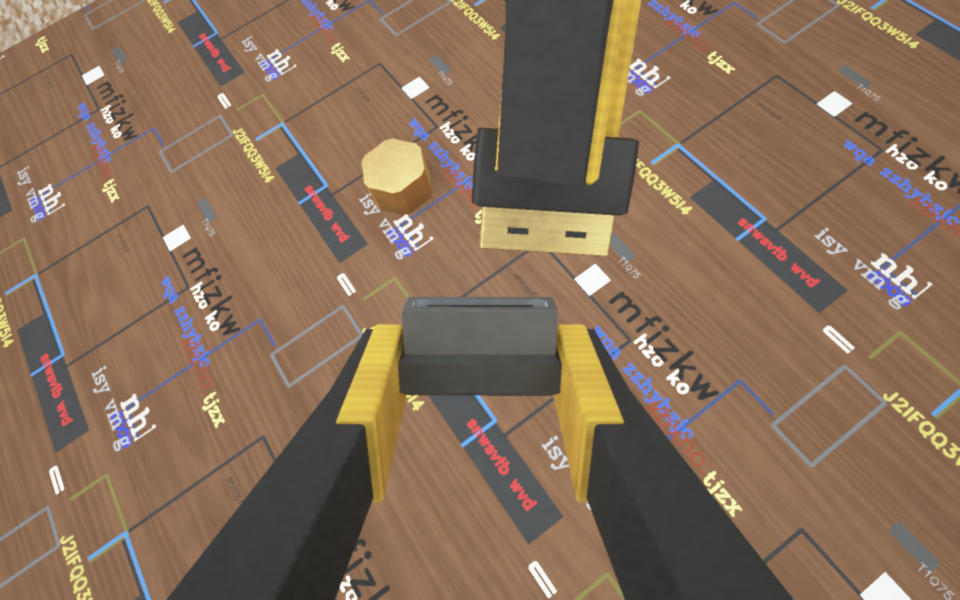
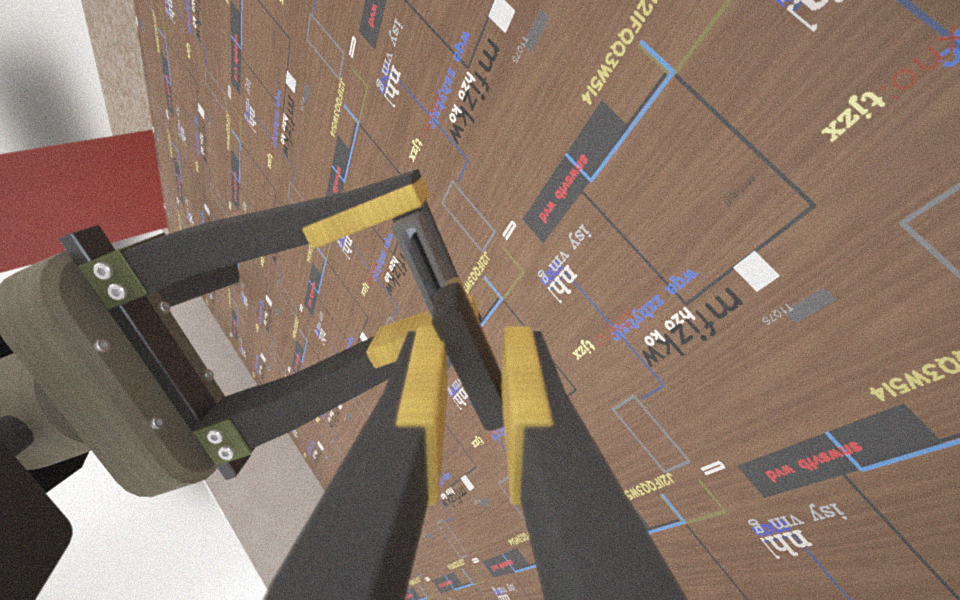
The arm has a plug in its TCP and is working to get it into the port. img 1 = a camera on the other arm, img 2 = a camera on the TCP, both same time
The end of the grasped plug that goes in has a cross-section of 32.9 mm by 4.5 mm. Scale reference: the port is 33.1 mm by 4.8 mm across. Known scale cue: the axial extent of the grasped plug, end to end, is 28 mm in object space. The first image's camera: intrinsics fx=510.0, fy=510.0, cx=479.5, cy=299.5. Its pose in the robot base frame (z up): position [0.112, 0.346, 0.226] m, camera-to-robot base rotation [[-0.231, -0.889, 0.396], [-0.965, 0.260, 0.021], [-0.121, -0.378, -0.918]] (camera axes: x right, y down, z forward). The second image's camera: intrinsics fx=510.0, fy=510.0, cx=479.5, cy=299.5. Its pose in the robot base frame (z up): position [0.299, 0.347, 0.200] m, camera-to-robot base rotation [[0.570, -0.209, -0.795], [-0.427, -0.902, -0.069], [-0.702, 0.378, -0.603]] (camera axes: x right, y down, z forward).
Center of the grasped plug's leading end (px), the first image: (543, 249)
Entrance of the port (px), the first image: (480, 303)
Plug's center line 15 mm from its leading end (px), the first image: (550, 191)
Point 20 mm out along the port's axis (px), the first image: (480, 223)
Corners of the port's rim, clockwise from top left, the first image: (414, 299), (545, 299), (548, 306), (411, 306)
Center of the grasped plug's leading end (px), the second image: (473, 324)
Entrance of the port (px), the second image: (428, 276)
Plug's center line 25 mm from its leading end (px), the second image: (472, 367)
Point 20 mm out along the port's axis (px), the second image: (422, 298)
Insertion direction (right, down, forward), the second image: [-0.02, -0.34, 0.94]
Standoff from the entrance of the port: 11 mm
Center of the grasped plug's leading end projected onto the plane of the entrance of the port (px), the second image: (472, 311)
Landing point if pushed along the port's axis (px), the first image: (541, 290)
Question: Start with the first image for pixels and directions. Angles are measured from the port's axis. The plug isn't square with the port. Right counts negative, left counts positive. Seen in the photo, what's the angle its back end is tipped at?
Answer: -4°
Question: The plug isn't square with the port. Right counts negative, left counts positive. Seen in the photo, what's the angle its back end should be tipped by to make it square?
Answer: 4°
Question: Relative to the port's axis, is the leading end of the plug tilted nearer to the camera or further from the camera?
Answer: Further
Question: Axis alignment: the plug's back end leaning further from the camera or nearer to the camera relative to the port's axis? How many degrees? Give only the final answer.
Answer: Nearer, 2°
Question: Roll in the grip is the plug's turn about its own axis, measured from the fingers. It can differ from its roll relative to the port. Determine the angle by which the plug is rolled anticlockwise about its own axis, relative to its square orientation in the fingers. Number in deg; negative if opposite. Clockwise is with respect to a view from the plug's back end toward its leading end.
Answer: 22
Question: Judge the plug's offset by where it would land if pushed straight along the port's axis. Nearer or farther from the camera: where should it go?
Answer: nearer
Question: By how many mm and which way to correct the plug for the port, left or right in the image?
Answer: 16 mm left
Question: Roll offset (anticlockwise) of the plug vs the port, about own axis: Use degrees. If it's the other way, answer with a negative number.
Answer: 1
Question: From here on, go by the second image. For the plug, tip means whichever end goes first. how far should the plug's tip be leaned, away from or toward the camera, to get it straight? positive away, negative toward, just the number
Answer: +4°
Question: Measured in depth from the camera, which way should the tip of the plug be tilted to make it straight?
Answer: Away from the camera
